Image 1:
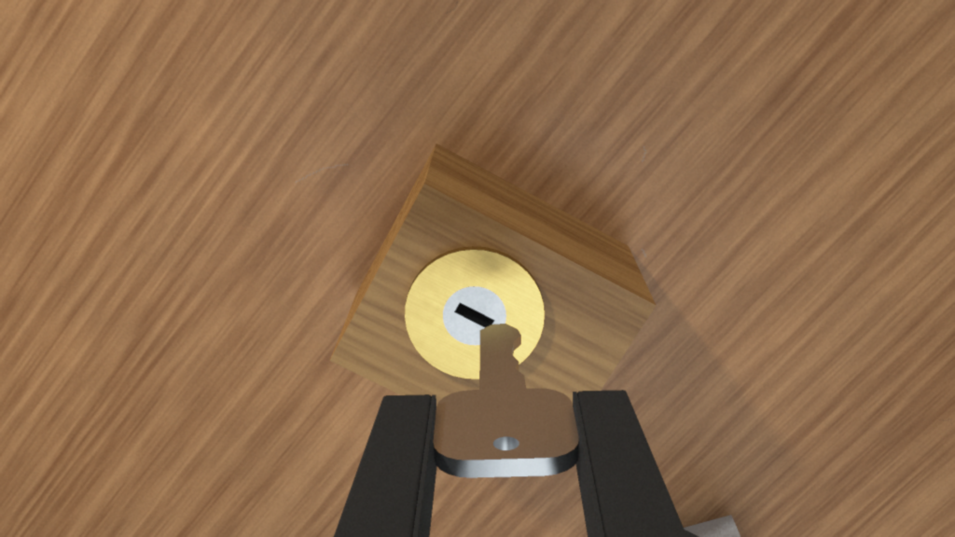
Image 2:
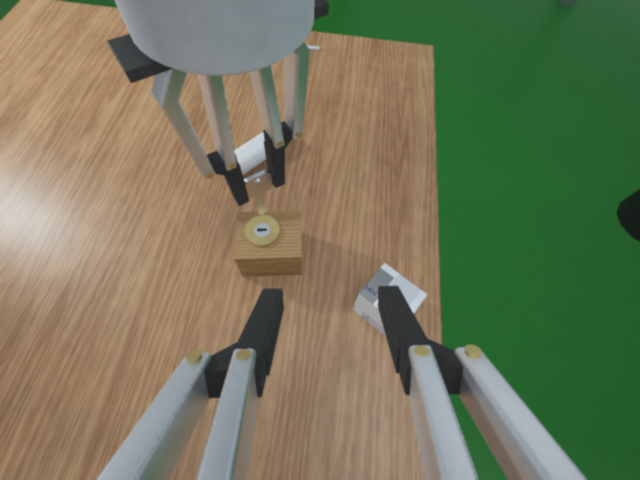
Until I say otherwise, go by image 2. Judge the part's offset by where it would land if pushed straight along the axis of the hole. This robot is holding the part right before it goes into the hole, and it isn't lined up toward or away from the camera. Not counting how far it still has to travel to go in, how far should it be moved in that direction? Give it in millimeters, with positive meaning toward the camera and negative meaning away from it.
+6 mm
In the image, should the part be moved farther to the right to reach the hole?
No
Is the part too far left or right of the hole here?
right
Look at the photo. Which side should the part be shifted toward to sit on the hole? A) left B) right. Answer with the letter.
A
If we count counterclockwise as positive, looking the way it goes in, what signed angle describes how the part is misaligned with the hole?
30.4°
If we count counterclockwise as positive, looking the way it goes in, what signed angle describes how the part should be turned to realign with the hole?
-30.4°
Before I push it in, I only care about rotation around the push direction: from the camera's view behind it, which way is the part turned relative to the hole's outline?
Counterclockwise
